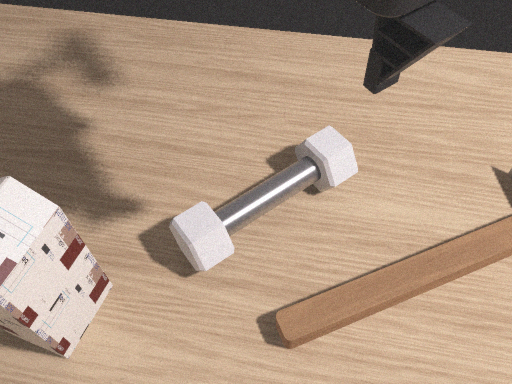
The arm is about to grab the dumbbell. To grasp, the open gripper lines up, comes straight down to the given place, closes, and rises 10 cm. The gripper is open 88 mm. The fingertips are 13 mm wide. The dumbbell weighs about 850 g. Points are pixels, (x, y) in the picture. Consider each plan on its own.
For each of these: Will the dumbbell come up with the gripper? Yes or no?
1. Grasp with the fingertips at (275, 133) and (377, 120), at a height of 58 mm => No
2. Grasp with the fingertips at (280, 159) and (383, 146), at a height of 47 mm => No
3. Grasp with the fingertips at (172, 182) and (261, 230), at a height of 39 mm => No
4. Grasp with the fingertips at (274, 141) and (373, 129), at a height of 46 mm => No
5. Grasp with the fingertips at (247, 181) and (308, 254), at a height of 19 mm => Yes
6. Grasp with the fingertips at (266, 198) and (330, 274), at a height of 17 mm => No
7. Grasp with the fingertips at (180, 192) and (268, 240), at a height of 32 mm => No
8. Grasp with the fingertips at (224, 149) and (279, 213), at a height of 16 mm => Yes
